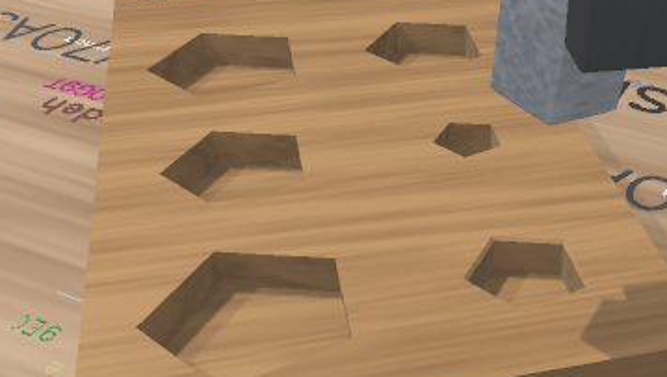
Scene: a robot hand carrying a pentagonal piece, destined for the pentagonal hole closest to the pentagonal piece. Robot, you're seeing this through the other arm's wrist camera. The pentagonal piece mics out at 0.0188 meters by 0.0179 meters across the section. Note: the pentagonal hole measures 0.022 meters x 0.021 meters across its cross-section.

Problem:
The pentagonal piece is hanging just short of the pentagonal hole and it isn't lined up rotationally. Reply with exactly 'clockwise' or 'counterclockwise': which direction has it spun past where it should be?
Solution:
clockwise

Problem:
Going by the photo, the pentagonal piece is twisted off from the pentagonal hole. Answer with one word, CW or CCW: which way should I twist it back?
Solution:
CCW

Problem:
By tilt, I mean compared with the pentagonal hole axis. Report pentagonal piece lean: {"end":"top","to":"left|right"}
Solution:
{"end":"top","to":"right"}

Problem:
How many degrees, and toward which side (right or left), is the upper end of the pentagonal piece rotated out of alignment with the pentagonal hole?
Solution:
6° to the right

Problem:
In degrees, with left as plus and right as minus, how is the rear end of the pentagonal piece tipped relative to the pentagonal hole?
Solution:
-6°

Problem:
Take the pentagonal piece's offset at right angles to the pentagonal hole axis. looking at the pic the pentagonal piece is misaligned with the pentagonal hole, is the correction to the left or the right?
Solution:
to the left

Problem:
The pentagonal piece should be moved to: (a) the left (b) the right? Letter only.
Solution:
a

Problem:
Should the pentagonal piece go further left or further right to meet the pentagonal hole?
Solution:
left

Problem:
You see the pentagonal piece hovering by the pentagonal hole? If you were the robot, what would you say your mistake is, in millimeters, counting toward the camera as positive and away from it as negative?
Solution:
+6 mm

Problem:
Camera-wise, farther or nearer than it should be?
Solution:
Nearer

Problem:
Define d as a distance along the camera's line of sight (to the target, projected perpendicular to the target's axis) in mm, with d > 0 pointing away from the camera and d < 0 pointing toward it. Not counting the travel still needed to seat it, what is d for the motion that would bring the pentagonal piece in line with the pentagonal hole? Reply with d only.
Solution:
6

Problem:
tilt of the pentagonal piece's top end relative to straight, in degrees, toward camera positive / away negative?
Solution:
+4°
